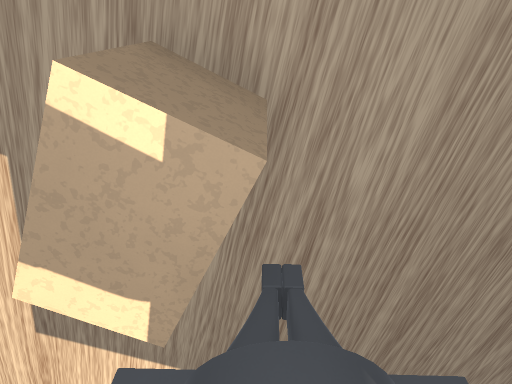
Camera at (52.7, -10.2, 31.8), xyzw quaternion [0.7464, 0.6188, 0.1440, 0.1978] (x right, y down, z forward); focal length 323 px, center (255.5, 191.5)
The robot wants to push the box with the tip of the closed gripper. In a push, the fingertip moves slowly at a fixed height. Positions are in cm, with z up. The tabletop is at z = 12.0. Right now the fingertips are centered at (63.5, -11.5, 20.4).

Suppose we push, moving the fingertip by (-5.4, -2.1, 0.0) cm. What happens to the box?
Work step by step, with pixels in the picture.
The push goes from (280, 280) to (207, 187).
In the picture, it goes mostly up.
The center of mass is at (157, 184). Projected to the push's height, it's at (132, 223).
The push's line passes right of the center of mass.
Pushing up, right of the center of mass, turns it counterclockwise.
Answer: It slides, and turns counterclockwise by about 20° (seen from above).
